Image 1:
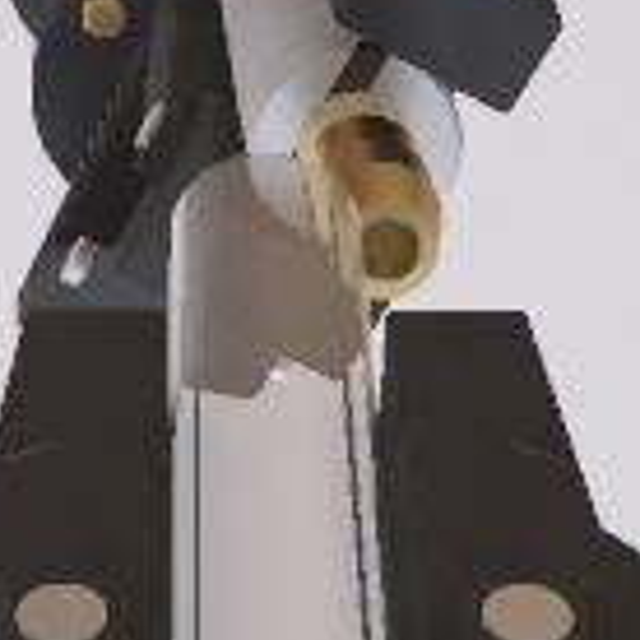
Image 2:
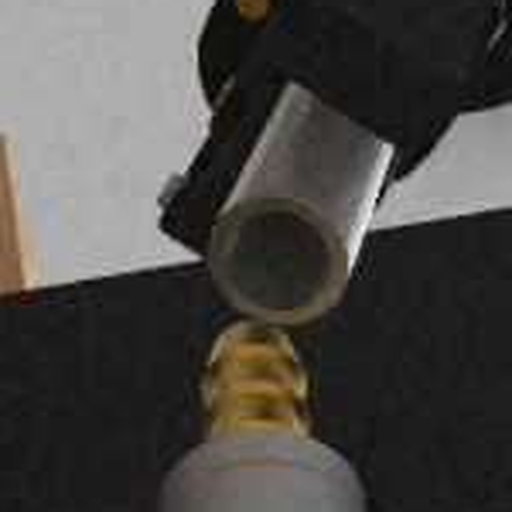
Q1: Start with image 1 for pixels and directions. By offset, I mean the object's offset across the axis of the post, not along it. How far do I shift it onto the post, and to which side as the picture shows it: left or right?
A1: 8.1 mm to the right

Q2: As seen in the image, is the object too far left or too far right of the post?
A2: Too far left

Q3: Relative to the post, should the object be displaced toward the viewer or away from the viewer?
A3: Away from the viewer

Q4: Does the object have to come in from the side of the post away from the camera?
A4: No

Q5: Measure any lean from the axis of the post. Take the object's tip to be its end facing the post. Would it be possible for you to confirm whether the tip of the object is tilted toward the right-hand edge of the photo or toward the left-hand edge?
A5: It is tilted toward the right-hand edge.

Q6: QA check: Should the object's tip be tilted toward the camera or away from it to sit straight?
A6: The tip should be tilted 13° away from the camera.
